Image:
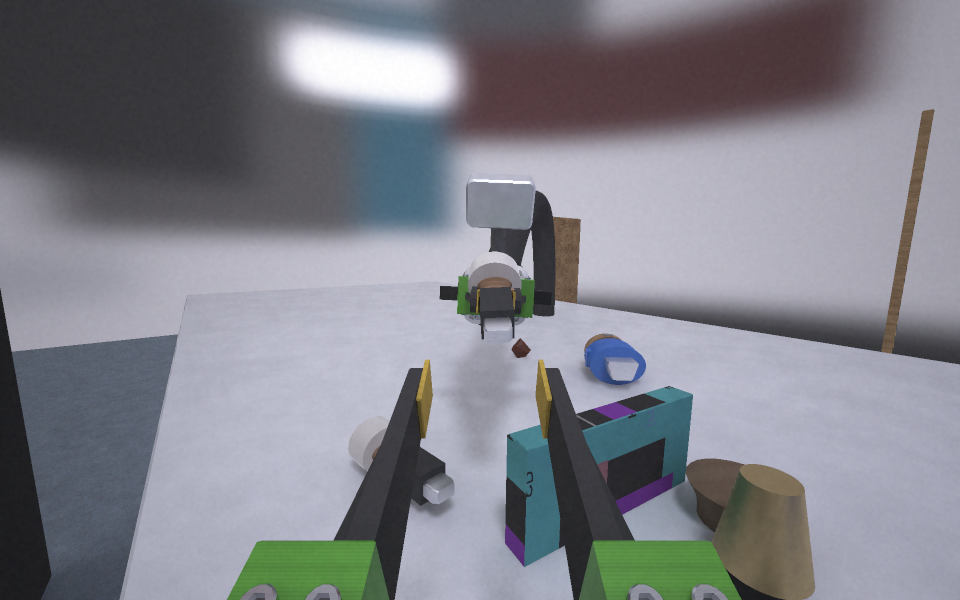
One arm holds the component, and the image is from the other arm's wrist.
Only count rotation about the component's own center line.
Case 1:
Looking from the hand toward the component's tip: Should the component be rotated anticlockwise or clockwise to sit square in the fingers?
anticlockwise

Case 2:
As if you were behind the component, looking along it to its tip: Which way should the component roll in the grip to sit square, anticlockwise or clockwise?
anticlockwise
